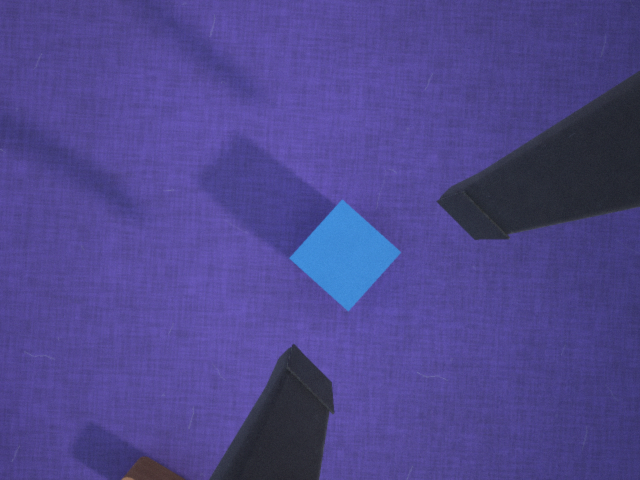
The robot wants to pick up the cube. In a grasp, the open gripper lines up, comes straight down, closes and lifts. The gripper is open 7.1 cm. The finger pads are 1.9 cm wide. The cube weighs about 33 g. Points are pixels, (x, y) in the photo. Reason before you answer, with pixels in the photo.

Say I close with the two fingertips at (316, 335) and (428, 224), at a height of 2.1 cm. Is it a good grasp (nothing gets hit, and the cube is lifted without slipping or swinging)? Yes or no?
Way in: clear.
The fingers overlap it by 1.2 cm from their tips.
Width at the pads: 3.3 cm
Once gripped, the pads press on it head-on.
Weight: about 33 g
Center of mass: (342, 254), 1.4 cm horizontally from the middle of where it's gripped
The pads can hold that.
Answer: Yes
